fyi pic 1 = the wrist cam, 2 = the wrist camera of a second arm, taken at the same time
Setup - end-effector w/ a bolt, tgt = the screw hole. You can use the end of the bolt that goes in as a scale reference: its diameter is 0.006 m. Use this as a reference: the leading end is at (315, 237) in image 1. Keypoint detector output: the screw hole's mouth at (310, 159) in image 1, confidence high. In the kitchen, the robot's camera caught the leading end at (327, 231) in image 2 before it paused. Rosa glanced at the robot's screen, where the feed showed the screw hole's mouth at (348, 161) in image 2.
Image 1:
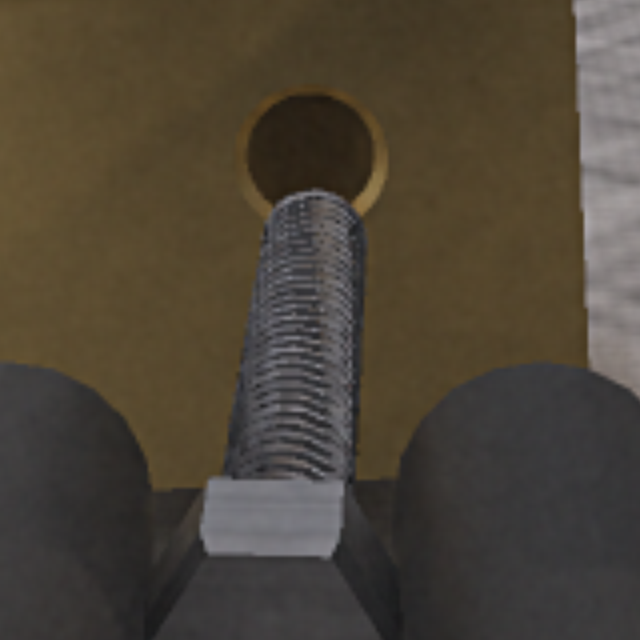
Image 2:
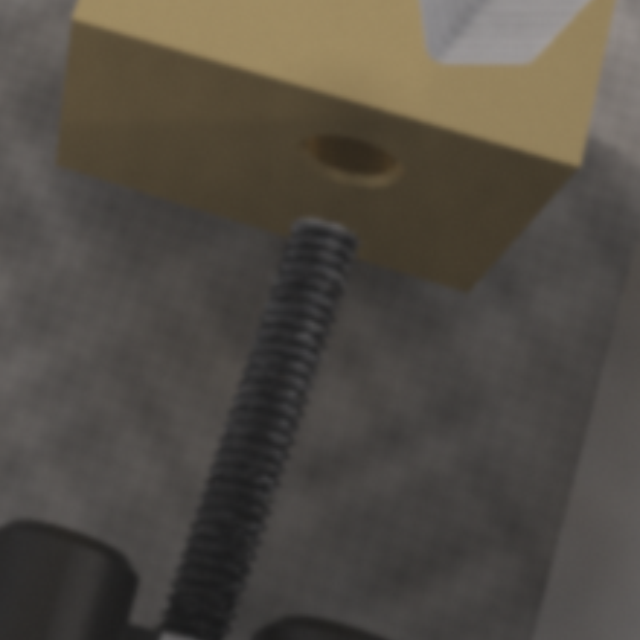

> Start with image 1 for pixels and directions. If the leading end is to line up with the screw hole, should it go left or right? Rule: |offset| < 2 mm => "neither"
neither
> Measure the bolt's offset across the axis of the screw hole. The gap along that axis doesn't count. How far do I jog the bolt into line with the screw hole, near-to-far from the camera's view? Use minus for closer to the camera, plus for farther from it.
-2.9 mm
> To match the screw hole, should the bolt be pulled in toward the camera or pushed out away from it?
Pulled in
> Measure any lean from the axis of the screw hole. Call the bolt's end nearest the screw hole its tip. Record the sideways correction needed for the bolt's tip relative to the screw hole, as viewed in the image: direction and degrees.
Left, 2°
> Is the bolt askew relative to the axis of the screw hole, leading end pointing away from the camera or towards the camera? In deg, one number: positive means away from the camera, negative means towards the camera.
-4
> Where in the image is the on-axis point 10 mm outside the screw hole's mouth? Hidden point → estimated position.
(309, 213)
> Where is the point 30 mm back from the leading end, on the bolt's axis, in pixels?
(285, 503)
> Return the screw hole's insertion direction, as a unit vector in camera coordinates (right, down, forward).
[0.02, -0.16, 0.99]
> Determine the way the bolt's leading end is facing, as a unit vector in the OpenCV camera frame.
[0.06, -0.22, 0.97]
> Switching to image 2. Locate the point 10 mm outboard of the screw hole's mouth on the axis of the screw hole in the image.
(319, 267)
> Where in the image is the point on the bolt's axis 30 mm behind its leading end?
(214, 567)
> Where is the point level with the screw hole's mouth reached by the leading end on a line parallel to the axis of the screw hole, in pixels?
(342, 174)
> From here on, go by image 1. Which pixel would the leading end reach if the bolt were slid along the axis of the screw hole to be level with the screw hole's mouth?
(315, 206)
